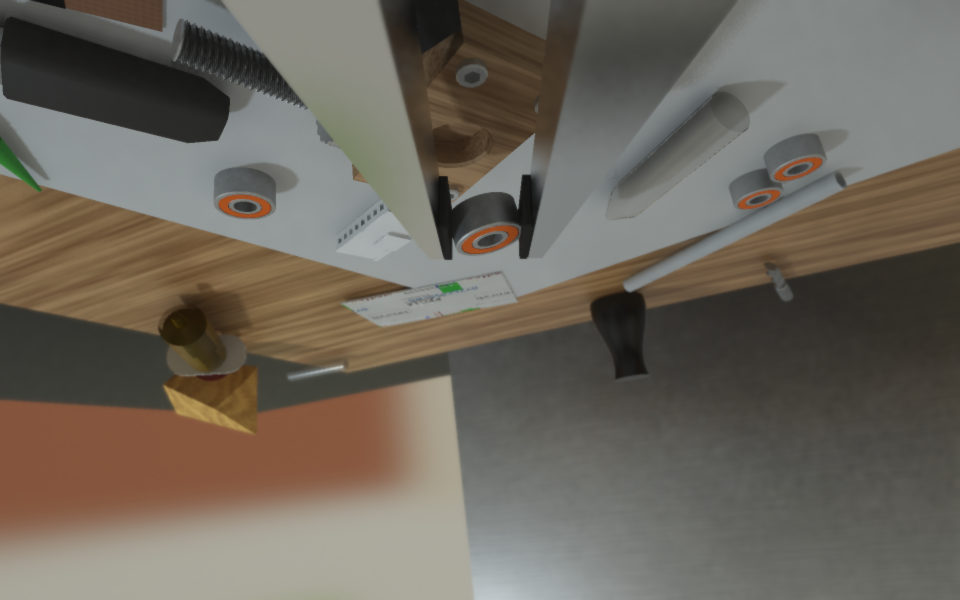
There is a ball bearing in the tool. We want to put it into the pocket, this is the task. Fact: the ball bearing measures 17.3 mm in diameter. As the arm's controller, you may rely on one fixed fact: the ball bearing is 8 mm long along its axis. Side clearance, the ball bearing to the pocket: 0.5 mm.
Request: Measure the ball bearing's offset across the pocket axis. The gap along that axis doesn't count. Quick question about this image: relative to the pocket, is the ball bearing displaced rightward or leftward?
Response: It's displaced rightward.
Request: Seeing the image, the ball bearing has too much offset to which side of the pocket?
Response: The right
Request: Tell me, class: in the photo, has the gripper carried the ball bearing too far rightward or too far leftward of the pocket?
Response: It has carried it too far rightward.
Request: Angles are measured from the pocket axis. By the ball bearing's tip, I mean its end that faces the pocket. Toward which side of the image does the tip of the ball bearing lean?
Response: Left
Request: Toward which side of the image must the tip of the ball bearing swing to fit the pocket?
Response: Right
